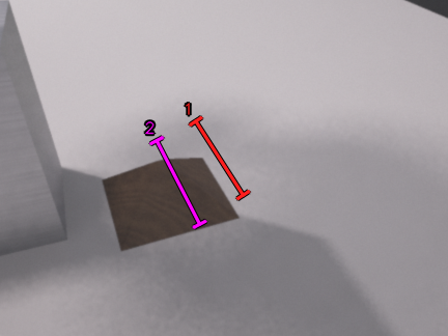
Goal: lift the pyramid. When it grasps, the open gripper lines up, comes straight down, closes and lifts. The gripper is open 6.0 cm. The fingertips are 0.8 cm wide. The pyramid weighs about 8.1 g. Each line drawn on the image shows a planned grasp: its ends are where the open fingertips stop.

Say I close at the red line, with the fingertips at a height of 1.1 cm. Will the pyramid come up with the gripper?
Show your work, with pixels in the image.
Open fingertips: (195, 121) and (243, 195)
Way in: clear.
Between the pads: nothing. They close 0.9 cm short of it.
Answer: No
